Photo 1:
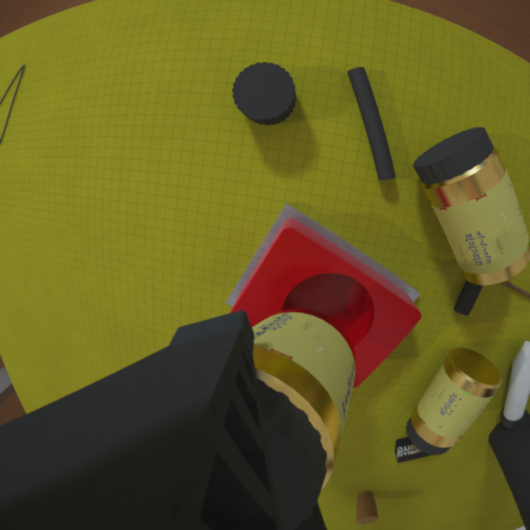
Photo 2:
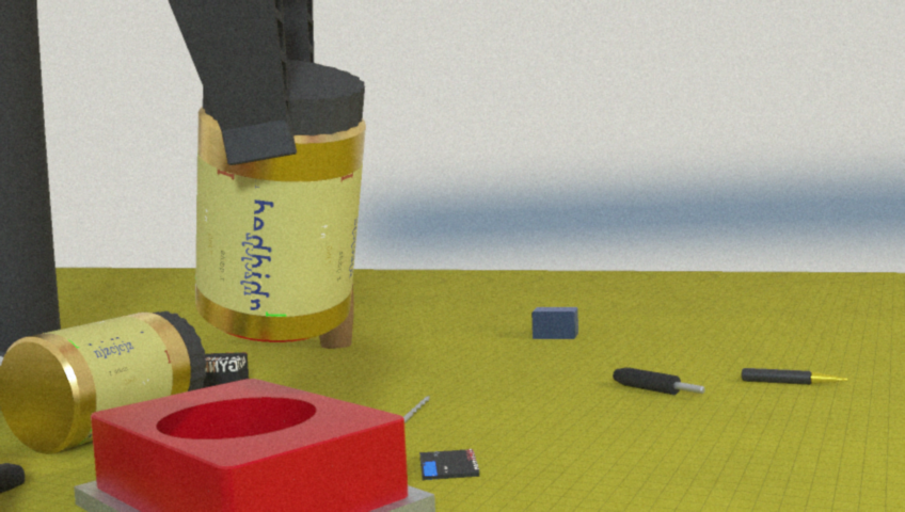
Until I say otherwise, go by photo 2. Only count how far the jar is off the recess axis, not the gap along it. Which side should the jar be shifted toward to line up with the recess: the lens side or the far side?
the far side

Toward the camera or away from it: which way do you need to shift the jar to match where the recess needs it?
Away

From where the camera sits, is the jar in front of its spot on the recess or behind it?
in front

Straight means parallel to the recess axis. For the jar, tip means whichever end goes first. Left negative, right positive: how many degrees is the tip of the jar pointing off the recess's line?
-5°

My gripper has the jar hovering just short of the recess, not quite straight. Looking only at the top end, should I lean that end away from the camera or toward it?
Away from the camera.

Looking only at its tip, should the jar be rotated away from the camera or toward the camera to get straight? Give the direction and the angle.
Toward the camera, 20°

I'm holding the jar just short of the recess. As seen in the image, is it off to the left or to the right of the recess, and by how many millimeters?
To the right, 16.1 mm

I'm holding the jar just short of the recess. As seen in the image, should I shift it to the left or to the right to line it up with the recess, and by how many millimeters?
To the left, 16.1 mm
